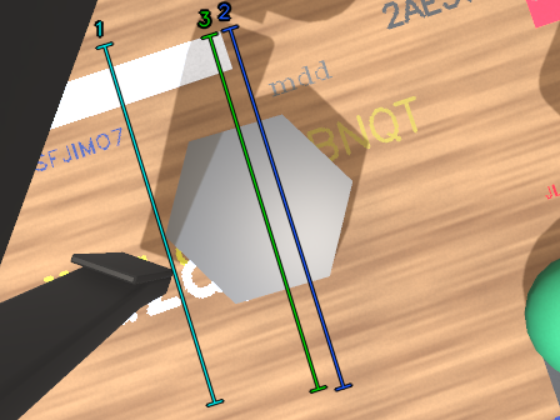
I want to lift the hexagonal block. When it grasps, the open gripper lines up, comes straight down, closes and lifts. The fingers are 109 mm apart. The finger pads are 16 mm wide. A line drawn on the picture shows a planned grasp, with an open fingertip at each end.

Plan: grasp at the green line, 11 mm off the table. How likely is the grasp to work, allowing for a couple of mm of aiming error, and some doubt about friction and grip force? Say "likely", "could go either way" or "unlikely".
likely
